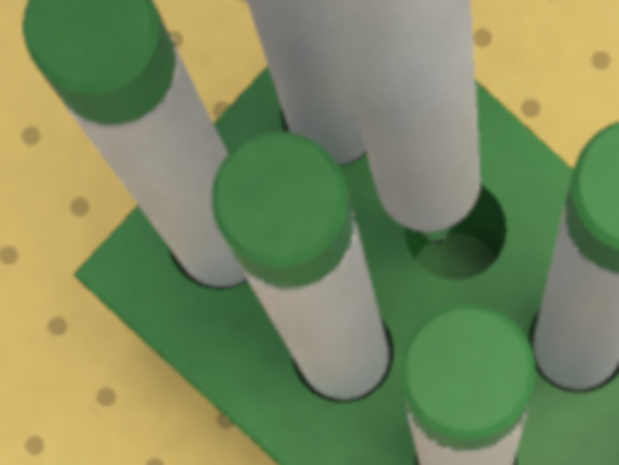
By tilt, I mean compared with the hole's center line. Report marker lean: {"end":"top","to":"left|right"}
{"end":"top","to":"left"}

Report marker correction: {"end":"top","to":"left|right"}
{"end":"top","to":"right"}

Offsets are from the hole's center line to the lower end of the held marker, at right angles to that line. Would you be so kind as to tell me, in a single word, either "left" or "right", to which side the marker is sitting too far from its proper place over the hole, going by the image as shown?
left

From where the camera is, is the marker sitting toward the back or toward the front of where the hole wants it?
front
